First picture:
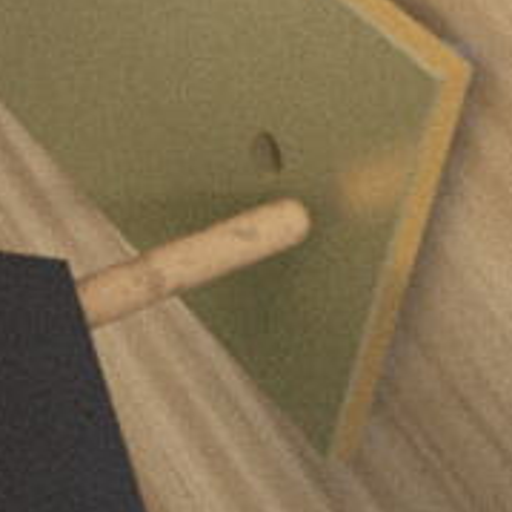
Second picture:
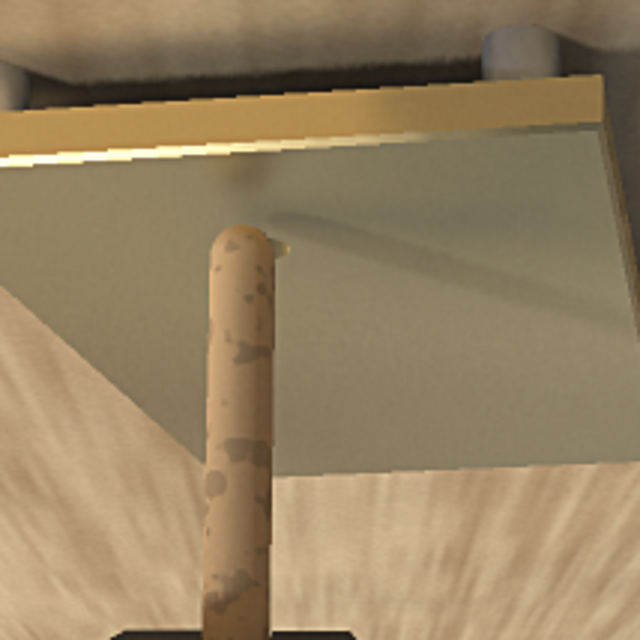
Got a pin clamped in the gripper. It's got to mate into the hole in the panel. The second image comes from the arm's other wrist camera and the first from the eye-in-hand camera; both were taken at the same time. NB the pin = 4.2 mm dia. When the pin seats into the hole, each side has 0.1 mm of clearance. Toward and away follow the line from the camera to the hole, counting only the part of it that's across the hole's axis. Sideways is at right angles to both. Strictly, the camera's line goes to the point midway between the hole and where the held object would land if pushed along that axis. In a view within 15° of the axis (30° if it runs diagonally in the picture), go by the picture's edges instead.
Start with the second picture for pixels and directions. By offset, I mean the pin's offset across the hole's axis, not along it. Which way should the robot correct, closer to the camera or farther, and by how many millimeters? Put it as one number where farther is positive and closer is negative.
+7.1 mm
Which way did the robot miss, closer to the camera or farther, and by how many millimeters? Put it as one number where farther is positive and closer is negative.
-7.1 mm
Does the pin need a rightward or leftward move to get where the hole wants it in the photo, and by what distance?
Rightward, 0.9 mm
